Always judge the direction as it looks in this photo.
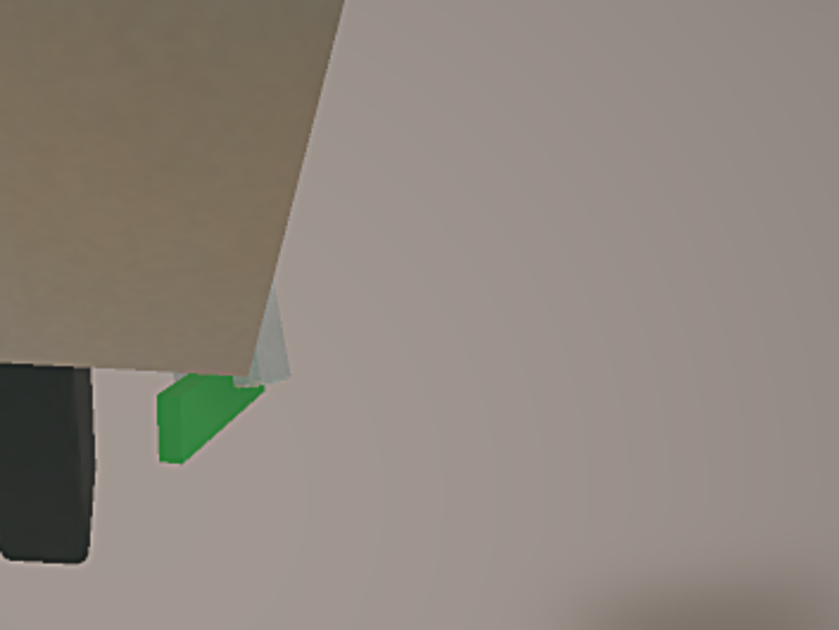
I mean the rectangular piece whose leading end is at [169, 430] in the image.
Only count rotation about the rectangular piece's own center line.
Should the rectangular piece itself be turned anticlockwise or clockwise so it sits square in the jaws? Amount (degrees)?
anticlockwise, 17°

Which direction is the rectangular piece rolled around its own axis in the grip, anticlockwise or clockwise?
clockwise
